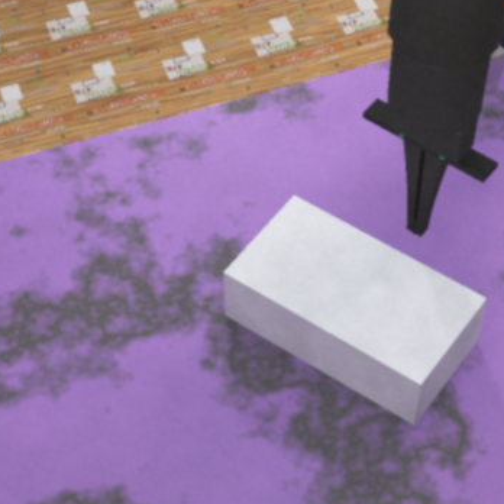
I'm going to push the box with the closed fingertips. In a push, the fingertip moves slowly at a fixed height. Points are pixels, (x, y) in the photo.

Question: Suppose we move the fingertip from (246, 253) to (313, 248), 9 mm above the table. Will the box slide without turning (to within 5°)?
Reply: No
